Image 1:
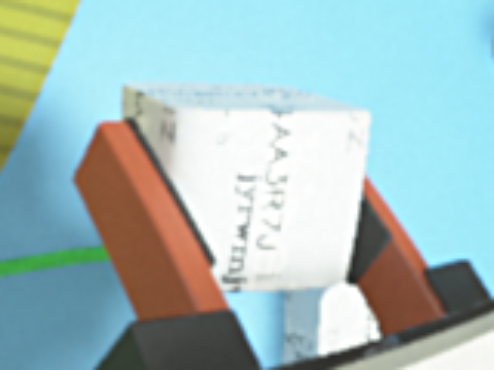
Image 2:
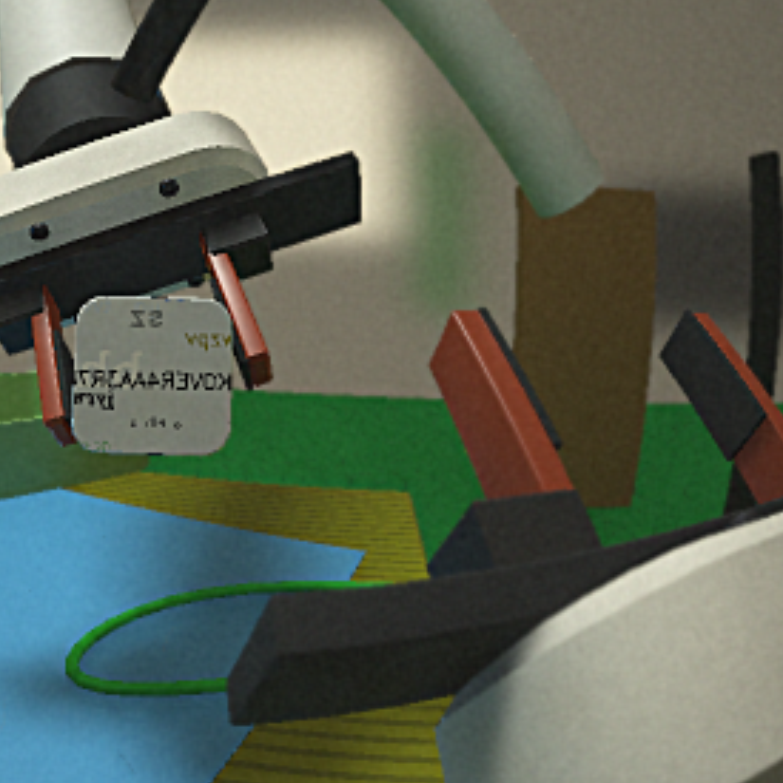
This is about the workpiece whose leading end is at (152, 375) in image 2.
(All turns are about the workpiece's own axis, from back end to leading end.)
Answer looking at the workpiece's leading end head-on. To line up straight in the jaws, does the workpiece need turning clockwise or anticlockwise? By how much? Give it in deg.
anticlockwise, 19 degrees
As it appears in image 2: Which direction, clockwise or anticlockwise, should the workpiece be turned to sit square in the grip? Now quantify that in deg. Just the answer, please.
anticlockwise, 19 degrees
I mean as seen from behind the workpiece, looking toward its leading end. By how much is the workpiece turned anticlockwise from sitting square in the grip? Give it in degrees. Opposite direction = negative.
19
